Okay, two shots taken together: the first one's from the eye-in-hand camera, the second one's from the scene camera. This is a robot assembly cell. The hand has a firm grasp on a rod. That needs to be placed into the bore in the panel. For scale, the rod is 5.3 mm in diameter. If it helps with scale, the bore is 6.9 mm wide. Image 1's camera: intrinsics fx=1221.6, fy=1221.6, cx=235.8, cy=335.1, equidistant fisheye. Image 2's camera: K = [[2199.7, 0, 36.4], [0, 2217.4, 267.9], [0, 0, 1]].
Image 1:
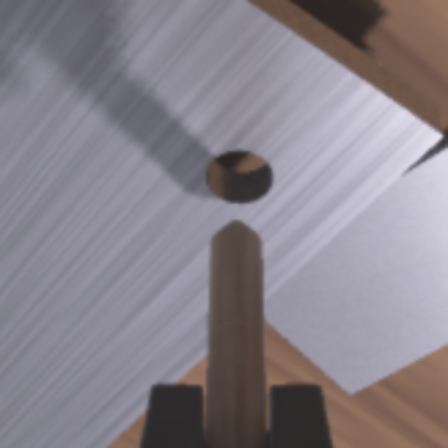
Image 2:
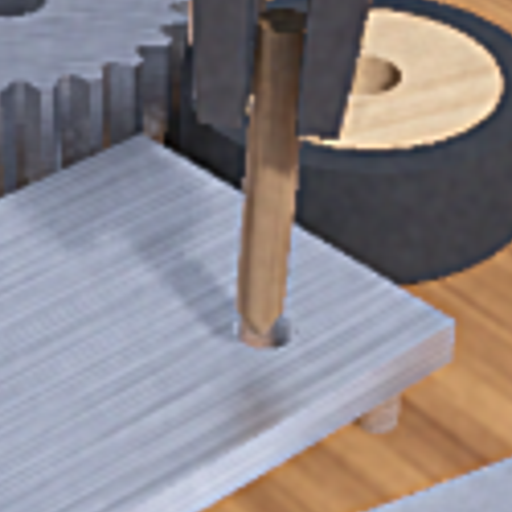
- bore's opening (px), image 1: x=239, y=177
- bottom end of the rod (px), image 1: x=236, y=225
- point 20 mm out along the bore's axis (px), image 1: x=232, y=314
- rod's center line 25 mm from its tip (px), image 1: x=236, y=407
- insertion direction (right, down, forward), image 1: [0.03, -0.71, 0.71]
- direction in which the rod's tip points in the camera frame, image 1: [0.00, -0.70, 0.72]
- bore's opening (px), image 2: x=264, y=329
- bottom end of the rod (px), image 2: x=257, y=330
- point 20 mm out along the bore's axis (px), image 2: x=271, y=173
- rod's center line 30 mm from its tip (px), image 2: x=279, y=83
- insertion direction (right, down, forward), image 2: [0.02, 0.82, 0.57]
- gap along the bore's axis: 2.8 mm
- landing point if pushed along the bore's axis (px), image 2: x=256, y=351
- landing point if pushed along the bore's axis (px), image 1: x=237, y=208
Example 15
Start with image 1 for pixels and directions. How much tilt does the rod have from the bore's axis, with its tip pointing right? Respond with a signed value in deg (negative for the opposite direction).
-2
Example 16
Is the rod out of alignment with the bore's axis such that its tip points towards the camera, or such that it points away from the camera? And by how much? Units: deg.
away, 1°
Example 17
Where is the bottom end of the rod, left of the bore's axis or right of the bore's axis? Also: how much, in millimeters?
left, 0.1 mm
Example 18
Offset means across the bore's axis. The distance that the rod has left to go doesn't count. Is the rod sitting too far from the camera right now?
Yes
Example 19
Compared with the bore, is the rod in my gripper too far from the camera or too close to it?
It's too far from the camera.
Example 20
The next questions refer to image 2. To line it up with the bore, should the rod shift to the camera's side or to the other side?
the other side
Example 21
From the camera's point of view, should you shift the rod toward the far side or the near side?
The far side
